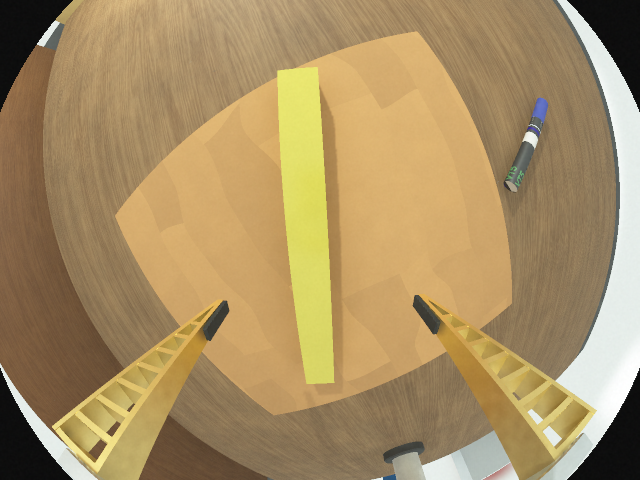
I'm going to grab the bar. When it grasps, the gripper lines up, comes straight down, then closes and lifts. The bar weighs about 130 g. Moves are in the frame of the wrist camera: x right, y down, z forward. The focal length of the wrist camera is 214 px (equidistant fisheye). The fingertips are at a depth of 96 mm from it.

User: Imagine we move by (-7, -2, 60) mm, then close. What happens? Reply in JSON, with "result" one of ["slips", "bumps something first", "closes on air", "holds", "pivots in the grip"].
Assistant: {"result": "holds"}

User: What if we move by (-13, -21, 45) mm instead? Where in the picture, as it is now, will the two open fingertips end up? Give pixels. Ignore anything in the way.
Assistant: (236, 255) and (369, 252)

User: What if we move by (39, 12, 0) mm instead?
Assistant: (307, 332) and (469, 313)
